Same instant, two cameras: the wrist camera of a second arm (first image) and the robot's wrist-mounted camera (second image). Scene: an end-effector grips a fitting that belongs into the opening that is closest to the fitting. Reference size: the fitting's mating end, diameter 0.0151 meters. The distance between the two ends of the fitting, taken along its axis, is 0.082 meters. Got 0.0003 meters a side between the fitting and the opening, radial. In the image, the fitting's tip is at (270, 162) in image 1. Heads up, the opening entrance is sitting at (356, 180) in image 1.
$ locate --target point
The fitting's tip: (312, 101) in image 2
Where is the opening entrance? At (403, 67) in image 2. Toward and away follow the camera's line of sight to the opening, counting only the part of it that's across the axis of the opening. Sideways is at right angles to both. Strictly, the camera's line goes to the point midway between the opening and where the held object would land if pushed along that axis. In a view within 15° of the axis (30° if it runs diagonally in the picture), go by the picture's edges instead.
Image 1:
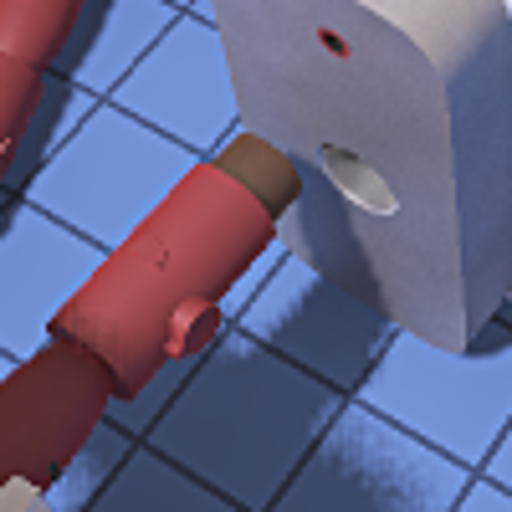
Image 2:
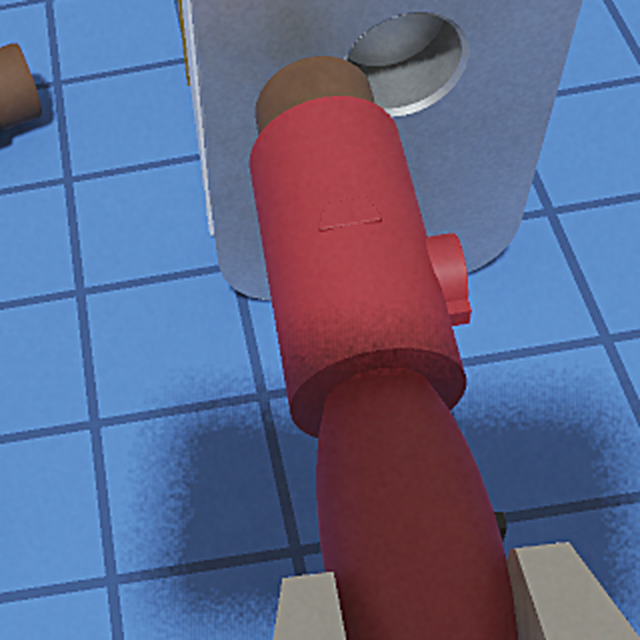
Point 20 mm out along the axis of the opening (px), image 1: (283, 263)
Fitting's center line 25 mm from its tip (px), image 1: (175, 267)
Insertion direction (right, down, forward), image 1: [0.60, -0.65, 0.47]
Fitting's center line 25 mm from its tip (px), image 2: (344, 248)
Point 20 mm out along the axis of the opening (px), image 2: (435, 174)
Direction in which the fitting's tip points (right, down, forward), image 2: [-0.06, -0.85, 0.52]
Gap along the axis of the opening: 6.8 mm
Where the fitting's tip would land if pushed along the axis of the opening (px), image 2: (304, 66)
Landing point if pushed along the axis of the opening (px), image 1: (294, 135)

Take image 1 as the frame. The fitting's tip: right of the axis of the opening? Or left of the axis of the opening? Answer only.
Left

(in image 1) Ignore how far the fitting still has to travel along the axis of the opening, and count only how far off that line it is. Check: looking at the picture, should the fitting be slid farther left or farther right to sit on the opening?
Farther right

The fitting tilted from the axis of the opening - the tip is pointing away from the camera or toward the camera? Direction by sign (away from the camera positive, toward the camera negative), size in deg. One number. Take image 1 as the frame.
0

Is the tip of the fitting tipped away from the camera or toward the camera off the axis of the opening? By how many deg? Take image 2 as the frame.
0°
